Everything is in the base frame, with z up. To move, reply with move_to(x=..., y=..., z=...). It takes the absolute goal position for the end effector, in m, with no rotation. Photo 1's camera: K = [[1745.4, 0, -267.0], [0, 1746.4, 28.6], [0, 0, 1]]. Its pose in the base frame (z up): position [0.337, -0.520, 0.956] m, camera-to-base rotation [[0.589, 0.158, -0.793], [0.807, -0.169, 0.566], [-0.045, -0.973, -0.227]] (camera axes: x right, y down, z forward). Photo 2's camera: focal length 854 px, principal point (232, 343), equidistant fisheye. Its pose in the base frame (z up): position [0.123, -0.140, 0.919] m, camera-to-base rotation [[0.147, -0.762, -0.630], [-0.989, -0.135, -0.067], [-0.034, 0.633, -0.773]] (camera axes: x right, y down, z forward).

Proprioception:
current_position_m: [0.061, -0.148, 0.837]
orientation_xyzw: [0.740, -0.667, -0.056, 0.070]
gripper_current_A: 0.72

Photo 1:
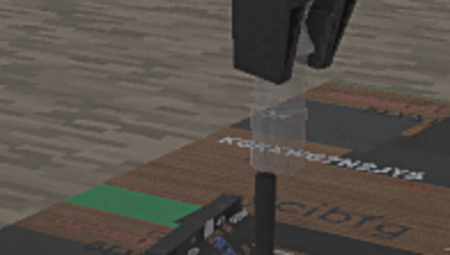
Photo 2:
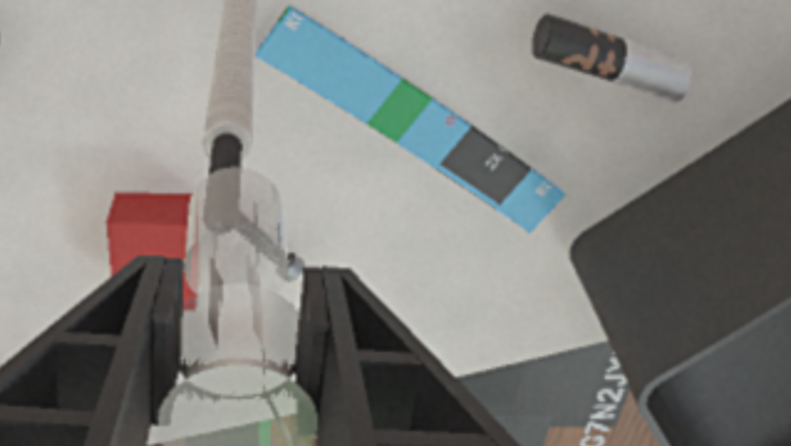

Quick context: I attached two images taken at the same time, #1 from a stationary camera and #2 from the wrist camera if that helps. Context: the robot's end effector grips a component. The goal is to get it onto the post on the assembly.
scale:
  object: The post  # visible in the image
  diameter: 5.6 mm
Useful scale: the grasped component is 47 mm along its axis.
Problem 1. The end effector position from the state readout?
[0.061, -0.148, 0.837]
